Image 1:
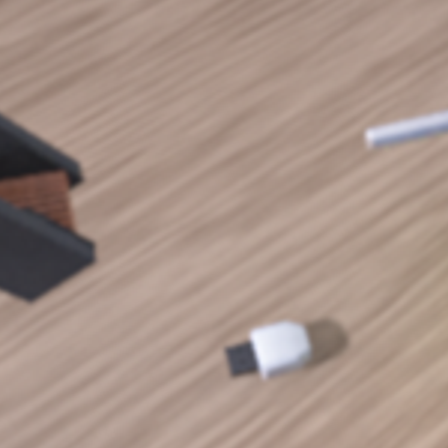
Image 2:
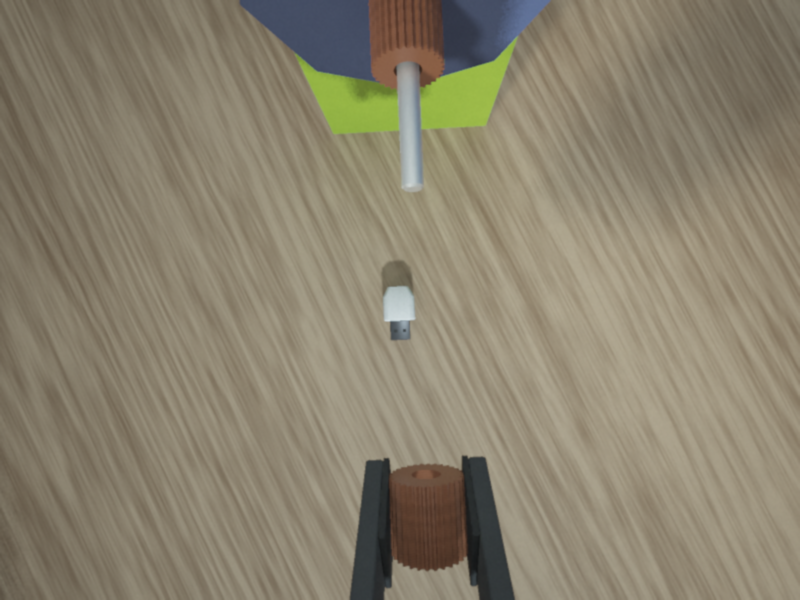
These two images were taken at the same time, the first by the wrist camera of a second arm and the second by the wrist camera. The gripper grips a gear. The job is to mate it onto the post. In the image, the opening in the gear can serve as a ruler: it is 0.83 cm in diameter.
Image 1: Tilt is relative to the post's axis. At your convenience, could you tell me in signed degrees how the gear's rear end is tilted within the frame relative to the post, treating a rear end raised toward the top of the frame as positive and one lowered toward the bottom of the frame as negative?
+3°

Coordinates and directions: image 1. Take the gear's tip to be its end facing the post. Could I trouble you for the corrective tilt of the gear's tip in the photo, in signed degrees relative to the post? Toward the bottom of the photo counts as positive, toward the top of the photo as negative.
-3°

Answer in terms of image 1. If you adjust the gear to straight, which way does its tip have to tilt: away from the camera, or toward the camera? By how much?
Toward the camera, 4 degrees

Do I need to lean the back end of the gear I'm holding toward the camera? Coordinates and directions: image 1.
No.
